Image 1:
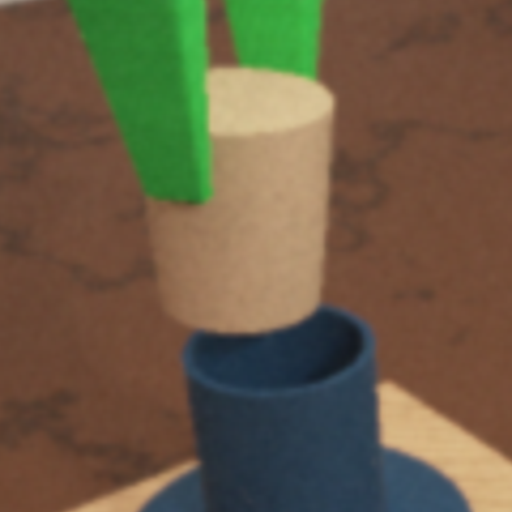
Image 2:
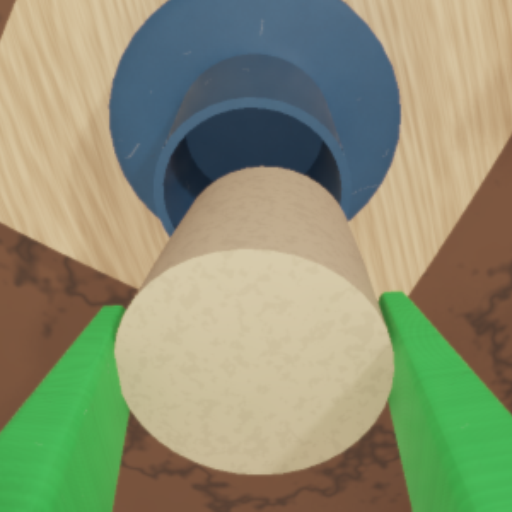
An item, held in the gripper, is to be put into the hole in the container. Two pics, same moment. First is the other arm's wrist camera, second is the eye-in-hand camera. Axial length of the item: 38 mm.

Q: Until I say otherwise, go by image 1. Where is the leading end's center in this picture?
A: [241, 296]

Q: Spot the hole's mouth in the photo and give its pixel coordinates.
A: [278, 346]

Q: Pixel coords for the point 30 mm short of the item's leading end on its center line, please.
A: [235, 143]

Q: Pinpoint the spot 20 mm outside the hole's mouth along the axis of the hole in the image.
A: [268, 251]

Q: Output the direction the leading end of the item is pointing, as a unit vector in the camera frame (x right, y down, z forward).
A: [-0.05, 0.85, 0.52]

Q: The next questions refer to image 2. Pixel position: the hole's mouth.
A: [252, 193]

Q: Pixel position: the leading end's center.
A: [266, 247]

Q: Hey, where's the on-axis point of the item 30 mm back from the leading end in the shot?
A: [256, 340]

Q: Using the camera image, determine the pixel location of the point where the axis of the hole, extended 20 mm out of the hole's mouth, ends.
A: [250, 244]

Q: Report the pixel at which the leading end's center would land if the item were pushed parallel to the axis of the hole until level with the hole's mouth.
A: [265, 220]

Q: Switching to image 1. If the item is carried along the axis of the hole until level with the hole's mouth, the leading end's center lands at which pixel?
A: [247, 346]

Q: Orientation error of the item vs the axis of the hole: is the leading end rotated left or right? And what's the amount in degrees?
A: Left, 4°

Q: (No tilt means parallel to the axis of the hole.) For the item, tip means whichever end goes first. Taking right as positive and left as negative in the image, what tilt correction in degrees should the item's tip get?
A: 4°

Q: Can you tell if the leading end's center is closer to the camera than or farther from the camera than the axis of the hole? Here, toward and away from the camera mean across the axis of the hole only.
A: Farther

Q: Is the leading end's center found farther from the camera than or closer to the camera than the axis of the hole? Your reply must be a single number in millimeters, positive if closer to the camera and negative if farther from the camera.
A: -1.1

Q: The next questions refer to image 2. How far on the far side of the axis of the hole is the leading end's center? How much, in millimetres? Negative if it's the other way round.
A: 5.5

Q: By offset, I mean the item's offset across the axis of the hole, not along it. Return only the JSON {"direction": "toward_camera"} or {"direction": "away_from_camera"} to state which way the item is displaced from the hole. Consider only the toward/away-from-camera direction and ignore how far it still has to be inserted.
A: {"direction": "away_from_camera"}
